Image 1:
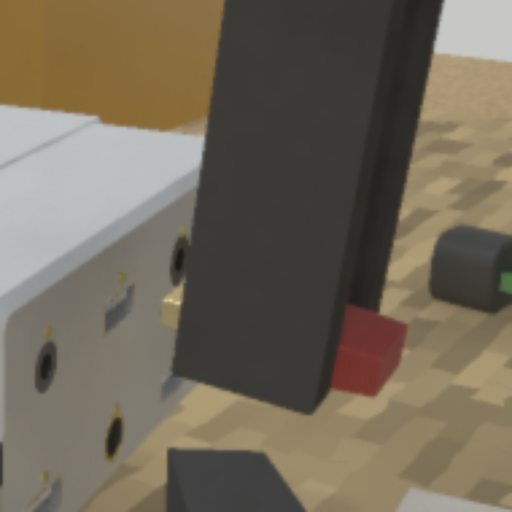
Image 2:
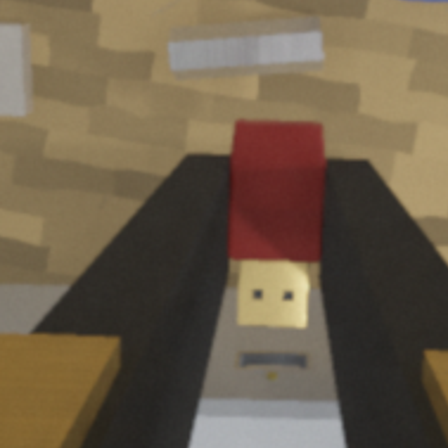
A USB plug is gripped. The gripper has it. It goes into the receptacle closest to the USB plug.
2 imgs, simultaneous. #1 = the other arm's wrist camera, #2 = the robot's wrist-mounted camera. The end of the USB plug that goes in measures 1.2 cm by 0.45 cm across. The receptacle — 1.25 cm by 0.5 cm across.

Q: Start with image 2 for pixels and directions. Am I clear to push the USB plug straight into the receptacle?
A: No. Tilt the USB plug's back end 2.5 deg to the left and 5.4 deg nearer to the camera, pivoting on its leading end. Move the USB plug 3 mm further from the camera. Then push it straight in.
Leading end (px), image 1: (174, 299)
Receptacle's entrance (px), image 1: (119, 307)
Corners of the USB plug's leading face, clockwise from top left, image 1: (161, 298), (190, 274), (187, 300), (158, 324)
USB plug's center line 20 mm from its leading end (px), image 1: (294, 333)
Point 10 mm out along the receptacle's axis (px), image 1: (177, 317)
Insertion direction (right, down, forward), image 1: [-0.91, -0.17, 0.38]
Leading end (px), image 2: (272, 321)
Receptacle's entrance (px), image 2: (273, 360)
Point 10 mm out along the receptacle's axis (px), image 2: (272, 310)
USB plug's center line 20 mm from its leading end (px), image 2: (275, 210)
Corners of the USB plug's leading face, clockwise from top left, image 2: (238, 315), (305, 318), (306, 328), (237, 325)
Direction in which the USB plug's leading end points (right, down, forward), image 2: [-0.03, 0.99, 0.10]
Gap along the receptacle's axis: 9 mm
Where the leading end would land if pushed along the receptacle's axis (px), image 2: (272, 370)
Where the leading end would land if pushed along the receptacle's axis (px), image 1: (120, 290)
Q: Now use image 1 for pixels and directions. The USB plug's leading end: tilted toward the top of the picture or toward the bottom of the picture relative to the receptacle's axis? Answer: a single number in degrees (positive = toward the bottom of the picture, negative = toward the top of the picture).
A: -5.9
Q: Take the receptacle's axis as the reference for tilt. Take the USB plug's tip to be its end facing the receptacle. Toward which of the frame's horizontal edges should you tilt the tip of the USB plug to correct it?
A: Toward the bottom edge
